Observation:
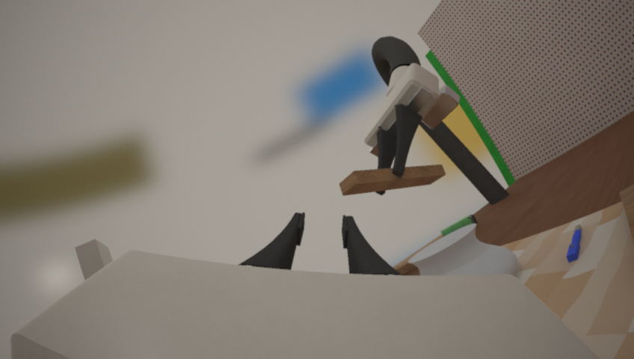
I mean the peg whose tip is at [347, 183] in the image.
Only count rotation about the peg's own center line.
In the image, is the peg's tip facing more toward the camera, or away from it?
Toward
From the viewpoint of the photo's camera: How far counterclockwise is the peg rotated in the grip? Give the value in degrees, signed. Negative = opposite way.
-8
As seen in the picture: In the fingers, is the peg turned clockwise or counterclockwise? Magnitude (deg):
8° clockwise
